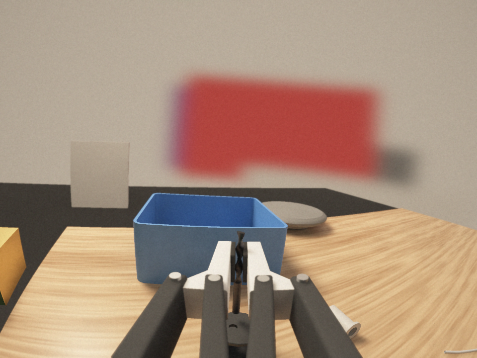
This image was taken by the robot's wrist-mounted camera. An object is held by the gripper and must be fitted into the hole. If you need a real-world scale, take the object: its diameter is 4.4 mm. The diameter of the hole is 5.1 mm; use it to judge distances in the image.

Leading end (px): [235, 312]
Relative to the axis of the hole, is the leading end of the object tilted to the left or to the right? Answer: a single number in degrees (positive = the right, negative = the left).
+2
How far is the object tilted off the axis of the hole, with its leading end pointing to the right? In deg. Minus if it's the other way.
+2
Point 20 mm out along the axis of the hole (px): [235, 300]
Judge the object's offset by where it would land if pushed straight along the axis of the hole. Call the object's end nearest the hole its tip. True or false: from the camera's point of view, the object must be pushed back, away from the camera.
False
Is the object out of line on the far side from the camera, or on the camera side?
On the far side from the camera, 7.0 mm.
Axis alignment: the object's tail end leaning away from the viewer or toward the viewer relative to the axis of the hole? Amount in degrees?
5° toward
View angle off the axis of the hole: 47°
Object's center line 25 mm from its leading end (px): [237, 279]
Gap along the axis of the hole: 6.1 mm
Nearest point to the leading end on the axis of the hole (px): [233, 319]
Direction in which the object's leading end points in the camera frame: [-0.05, 0.97, 0.22]
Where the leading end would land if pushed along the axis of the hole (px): [235, 319]
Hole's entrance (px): [233, 326]
